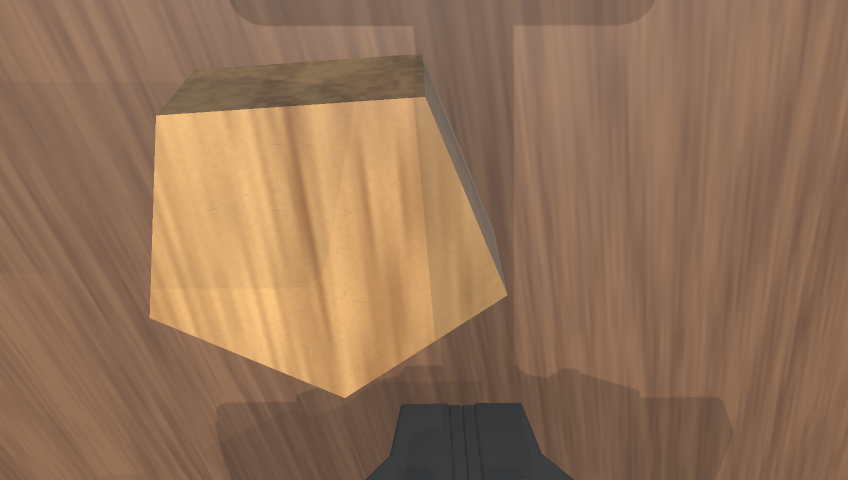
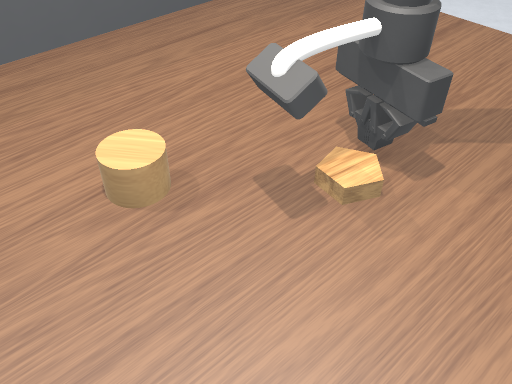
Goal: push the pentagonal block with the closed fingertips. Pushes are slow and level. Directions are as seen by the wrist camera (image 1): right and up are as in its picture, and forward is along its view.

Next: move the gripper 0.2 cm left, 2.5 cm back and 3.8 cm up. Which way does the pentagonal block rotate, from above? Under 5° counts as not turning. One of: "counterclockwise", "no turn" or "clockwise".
counterclockwise

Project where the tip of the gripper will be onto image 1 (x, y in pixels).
[457, 266]

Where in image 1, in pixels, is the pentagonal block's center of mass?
[325, 226]
